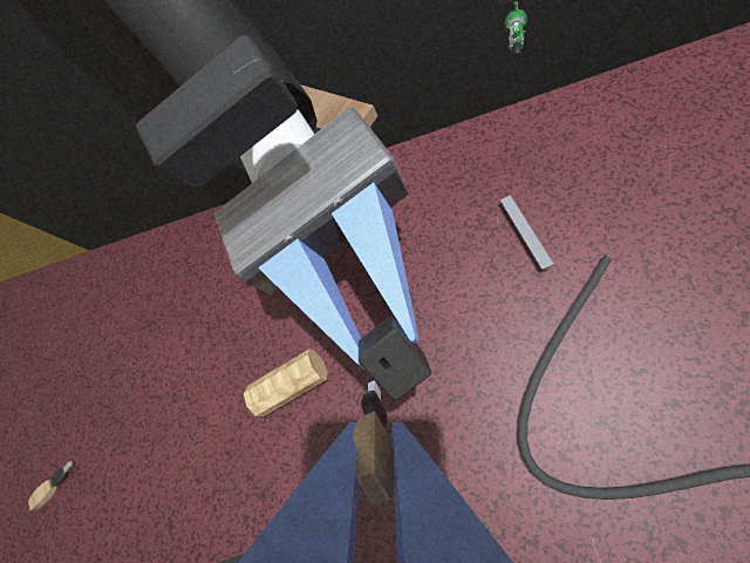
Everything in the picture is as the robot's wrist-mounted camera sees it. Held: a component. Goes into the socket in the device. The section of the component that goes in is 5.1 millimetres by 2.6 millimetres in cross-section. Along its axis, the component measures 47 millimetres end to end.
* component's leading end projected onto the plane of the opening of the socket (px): [372, 359]
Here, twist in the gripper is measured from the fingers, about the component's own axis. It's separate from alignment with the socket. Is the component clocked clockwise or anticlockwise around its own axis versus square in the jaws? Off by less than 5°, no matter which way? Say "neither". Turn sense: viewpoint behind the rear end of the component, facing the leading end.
anticlockwise
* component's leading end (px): [374, 384]
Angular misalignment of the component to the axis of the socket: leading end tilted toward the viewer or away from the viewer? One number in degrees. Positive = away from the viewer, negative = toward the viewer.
-2
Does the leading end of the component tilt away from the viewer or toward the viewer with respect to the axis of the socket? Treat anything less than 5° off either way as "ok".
ok
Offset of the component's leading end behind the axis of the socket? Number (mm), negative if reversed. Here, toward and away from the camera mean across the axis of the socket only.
-3
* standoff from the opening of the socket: 22 mm
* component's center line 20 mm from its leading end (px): [374, 418]
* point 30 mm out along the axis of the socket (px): [390, 401]
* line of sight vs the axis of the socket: 25°
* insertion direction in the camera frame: [-0.04, -0.20, 0.98]
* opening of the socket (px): [384, 363]
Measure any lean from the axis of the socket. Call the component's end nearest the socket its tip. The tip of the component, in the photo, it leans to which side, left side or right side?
right
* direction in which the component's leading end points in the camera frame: [0.00, -0.24, 0.97]
